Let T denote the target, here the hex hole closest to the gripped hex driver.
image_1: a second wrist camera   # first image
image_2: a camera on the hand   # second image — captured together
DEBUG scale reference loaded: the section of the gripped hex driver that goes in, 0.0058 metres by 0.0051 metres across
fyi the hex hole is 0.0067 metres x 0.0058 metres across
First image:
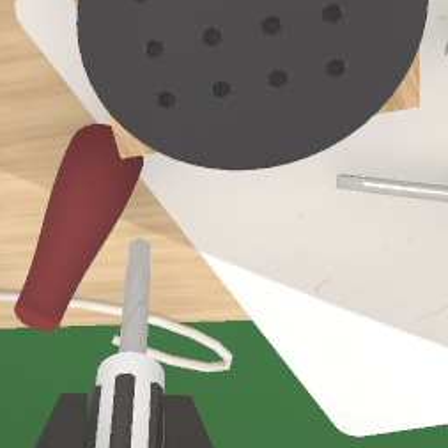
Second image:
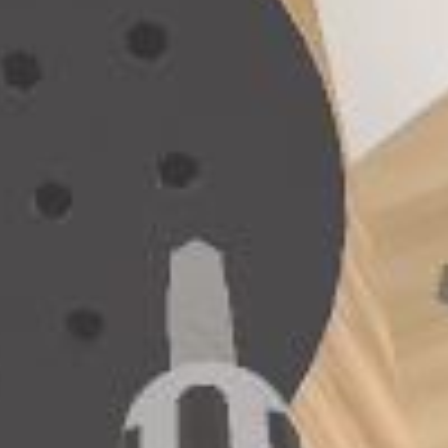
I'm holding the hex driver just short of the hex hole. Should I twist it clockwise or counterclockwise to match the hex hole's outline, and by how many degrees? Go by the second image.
Counterclockwise, 14 degrees.
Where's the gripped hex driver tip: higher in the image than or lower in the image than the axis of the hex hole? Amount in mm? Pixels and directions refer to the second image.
Higher, 3.3 mm
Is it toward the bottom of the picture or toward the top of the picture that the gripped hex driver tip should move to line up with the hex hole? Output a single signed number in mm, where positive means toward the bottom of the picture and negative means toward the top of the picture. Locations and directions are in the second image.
+3.3
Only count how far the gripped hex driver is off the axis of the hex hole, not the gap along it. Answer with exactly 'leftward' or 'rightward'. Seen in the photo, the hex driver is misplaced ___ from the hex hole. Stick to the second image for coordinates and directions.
rightward
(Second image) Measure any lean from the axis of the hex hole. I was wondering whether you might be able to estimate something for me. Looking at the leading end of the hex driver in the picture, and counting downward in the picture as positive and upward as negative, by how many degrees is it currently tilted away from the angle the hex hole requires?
-7°
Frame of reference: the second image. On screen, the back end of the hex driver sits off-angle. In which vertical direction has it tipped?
Down
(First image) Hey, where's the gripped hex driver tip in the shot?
(140, 246)
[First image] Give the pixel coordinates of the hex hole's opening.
(153, 48)
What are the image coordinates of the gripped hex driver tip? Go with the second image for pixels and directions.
(195, 265)
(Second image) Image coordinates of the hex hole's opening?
(177, 173)
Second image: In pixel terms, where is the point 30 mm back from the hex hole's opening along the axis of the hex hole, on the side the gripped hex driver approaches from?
(177, 208)
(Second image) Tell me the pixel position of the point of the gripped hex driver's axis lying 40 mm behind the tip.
(206, 413)
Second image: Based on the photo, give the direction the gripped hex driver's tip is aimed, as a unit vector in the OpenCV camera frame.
[-0.03, -0.32, 0.95]
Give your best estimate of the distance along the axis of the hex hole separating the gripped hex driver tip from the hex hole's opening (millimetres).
86.9 mm
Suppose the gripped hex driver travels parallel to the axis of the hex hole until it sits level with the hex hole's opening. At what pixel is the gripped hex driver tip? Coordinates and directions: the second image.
(191, 150)
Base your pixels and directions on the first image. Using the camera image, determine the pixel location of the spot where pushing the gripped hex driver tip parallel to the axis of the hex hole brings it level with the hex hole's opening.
(147, 58)
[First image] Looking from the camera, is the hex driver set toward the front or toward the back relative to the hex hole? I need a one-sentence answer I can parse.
It is set toward the back.
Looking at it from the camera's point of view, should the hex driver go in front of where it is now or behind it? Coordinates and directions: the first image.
front
